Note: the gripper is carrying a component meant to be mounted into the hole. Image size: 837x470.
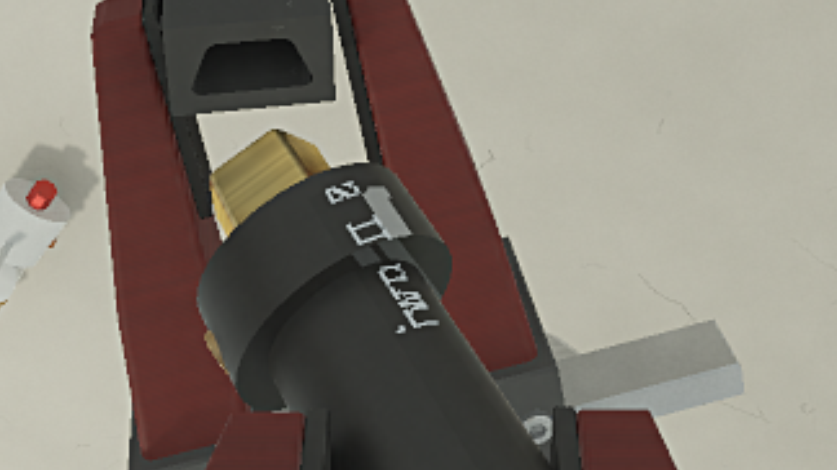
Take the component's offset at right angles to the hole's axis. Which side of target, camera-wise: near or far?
Far.
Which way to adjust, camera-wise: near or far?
Near.
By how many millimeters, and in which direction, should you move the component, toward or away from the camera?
4.3 mm toward the camera
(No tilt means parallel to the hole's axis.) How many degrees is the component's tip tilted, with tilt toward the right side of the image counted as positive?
-17°
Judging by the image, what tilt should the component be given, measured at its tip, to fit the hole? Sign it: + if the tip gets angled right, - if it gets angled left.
17°
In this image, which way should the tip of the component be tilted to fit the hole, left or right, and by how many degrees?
Right, 17 degrees
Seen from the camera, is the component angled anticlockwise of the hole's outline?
Yes
